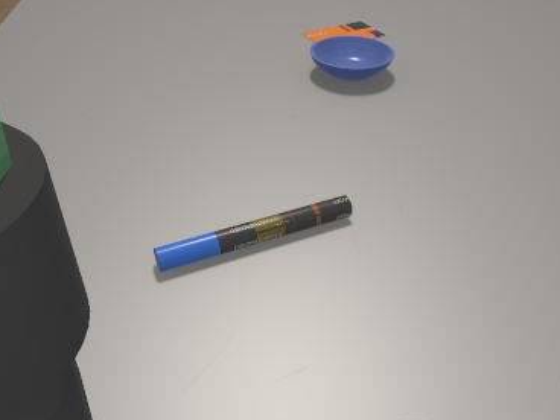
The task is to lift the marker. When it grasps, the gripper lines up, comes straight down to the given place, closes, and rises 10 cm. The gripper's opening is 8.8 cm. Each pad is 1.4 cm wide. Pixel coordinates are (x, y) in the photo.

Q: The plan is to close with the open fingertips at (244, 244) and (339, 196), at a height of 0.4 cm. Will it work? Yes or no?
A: No
